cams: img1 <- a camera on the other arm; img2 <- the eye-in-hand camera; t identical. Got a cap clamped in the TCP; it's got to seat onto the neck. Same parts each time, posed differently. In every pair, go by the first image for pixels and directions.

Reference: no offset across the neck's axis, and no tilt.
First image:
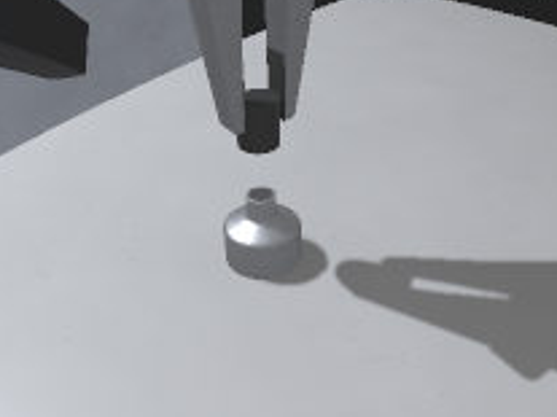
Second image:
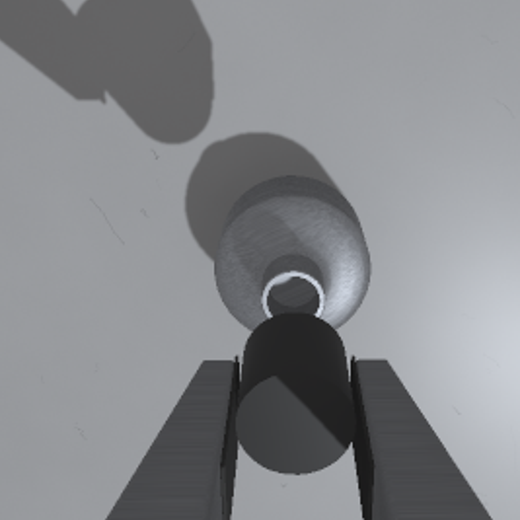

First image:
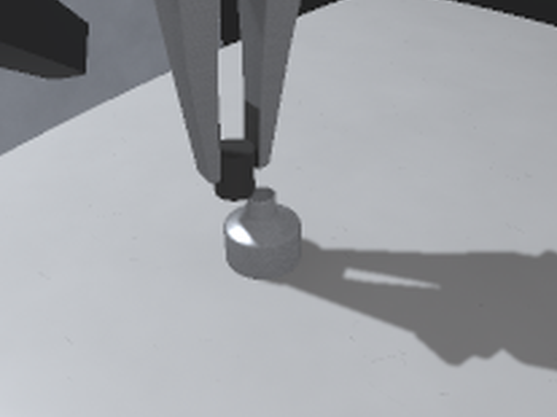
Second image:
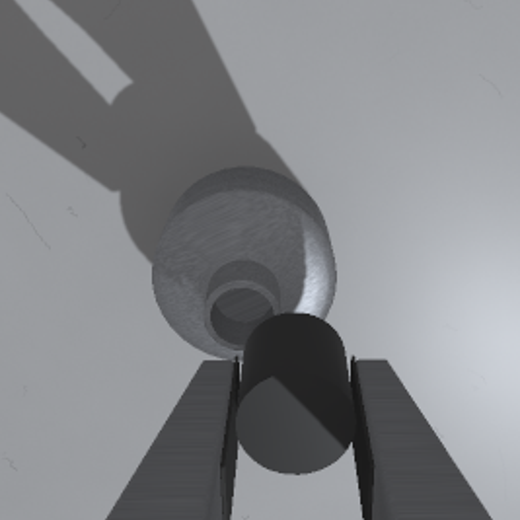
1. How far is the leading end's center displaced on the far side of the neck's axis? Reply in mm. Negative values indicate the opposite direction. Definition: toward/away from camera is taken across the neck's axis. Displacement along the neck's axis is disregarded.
2
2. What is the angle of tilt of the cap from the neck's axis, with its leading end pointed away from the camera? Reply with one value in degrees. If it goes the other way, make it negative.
0
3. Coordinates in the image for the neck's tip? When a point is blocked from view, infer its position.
(260, 194)
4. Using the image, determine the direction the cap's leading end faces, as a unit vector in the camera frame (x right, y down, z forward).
[-0.01, 0.80, 0.60]

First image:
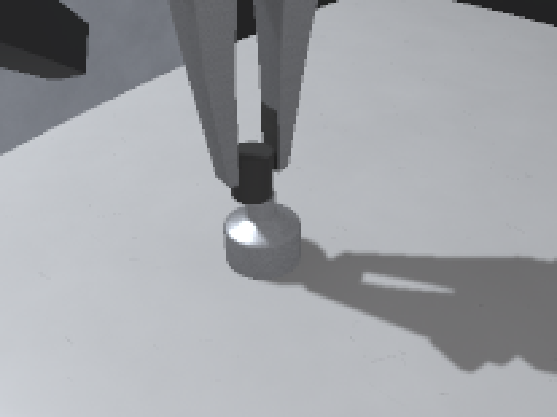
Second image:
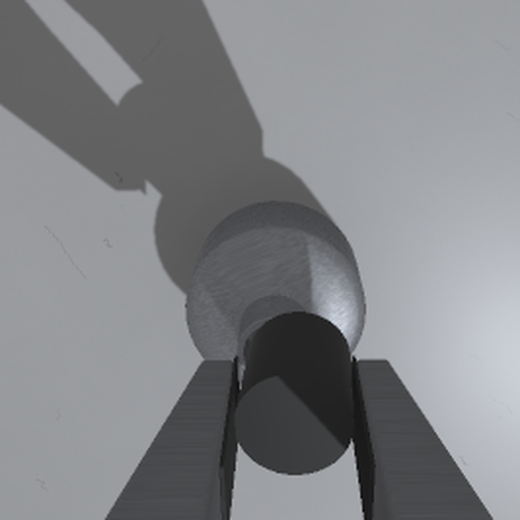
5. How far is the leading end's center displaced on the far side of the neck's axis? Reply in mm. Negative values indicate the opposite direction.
-2
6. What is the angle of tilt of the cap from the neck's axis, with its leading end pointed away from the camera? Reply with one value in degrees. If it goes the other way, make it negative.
-2
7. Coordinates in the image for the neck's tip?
(260, 194)
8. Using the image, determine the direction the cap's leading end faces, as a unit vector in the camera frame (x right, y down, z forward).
[-0.02, 0.82, 0.57]

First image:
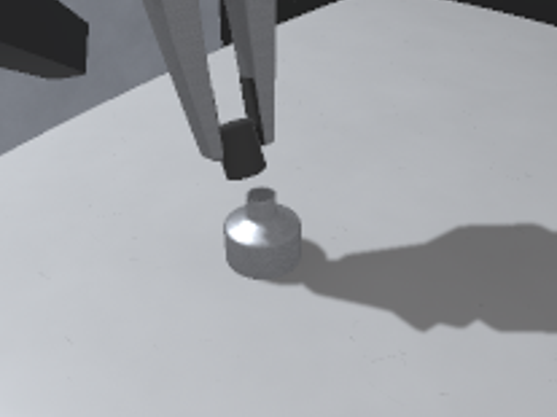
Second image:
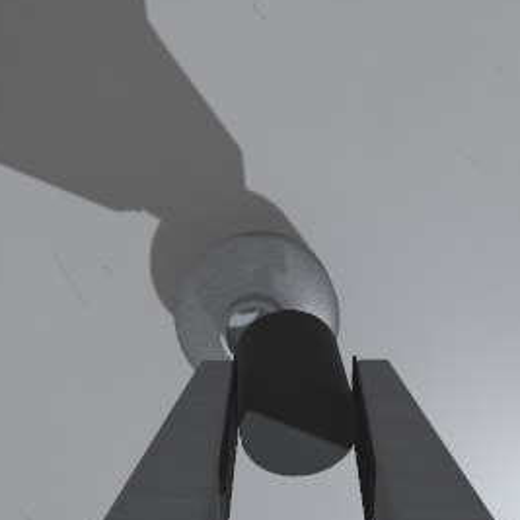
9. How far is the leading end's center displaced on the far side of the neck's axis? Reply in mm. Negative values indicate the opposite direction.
-3
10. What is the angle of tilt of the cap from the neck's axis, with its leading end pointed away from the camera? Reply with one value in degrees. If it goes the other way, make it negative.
-14
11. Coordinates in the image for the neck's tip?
(260, 194)
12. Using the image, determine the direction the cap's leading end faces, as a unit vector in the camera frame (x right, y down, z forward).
[0.28, 0.88, 0.39]
